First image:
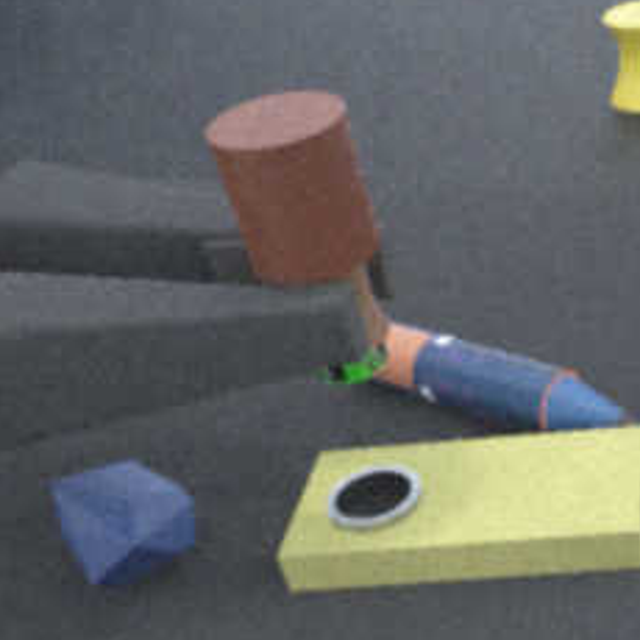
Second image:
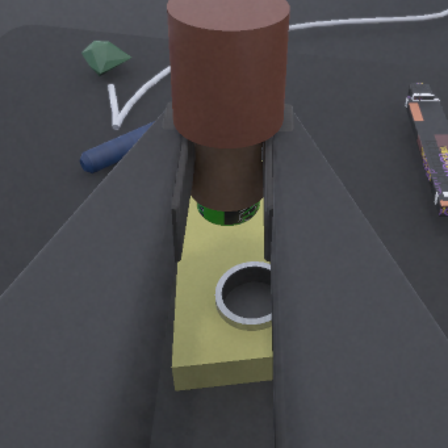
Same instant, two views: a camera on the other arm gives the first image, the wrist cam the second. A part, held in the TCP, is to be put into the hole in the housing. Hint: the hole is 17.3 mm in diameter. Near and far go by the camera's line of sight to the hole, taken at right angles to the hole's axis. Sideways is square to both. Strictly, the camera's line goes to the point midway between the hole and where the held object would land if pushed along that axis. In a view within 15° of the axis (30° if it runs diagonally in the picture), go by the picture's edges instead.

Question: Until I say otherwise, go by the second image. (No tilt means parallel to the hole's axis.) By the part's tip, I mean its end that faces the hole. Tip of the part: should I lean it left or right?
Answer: Right.
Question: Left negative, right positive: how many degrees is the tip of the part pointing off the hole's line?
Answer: -2°
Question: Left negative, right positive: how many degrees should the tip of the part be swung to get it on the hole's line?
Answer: 2°
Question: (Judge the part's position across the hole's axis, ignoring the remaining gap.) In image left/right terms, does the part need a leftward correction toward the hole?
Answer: No
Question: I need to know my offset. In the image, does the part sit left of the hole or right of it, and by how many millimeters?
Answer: Left of it, 5.6 mm
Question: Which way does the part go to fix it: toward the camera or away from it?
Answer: Toward the camera, 2.1 mm.
